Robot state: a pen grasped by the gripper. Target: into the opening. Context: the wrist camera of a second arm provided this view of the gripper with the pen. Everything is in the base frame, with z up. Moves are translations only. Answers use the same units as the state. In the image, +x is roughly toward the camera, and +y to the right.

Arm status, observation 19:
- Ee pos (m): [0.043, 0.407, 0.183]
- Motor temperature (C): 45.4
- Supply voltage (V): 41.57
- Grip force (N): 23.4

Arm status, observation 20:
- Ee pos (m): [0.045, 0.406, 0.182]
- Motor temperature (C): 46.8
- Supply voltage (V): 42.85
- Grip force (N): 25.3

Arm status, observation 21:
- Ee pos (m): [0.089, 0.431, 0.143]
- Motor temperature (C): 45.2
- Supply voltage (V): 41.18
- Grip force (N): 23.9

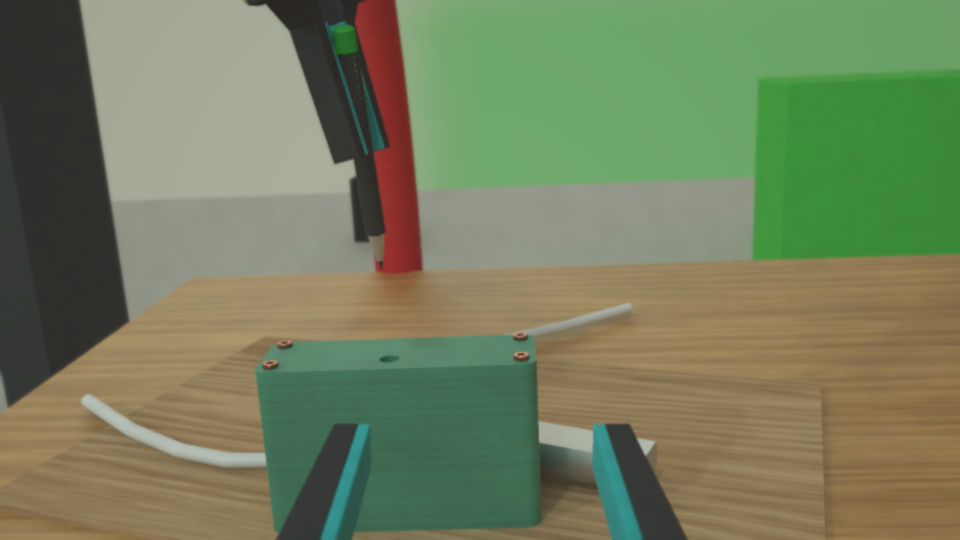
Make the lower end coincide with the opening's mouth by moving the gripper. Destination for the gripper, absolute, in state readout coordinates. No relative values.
[0.085, 0.431, 0.108]
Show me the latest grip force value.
23.9 N
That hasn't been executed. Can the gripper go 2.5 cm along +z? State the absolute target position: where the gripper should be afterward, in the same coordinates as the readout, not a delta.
[0.089, 0.431, 0.168]
